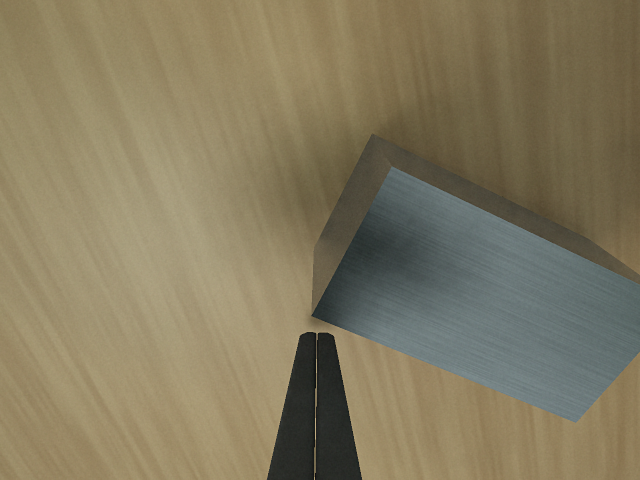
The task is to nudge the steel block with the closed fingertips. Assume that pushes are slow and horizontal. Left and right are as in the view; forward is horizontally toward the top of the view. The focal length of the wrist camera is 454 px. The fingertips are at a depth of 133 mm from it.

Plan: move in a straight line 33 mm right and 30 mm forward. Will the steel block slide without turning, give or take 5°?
No.
